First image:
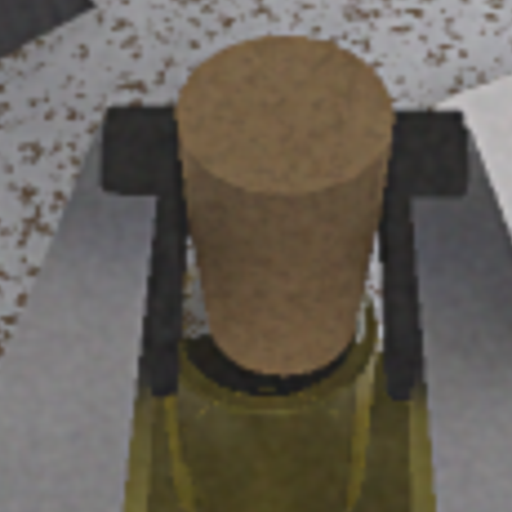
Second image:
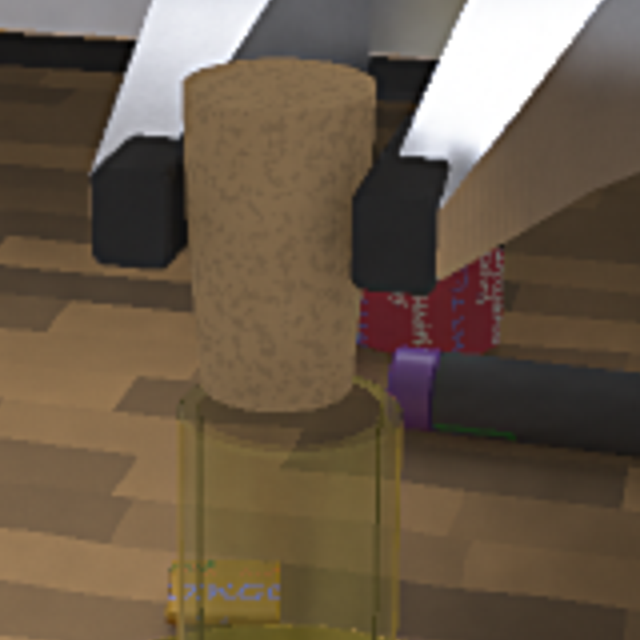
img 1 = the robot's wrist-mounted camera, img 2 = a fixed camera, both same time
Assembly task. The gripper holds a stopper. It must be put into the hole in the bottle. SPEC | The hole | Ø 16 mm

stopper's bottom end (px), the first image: (282, 313)
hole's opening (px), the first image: (267, 322)
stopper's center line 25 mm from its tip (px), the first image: (284, 128)
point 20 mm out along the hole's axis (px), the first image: (267, 182)
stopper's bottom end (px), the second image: (276, 381)
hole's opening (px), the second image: (289, 407)
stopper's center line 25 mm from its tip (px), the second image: (278, 107)
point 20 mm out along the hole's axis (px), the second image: (291, 189)
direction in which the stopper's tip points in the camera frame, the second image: [0.01, 0.95, 0.30]
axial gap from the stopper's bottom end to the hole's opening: 0.2 cm
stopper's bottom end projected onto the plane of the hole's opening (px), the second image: (276, 403)
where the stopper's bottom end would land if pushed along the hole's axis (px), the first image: (282, 326)
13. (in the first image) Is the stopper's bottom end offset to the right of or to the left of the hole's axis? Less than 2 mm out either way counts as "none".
none
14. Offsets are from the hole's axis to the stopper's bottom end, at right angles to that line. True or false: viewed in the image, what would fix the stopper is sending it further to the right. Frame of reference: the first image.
False
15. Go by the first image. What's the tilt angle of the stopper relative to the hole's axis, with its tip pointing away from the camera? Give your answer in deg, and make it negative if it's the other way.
0
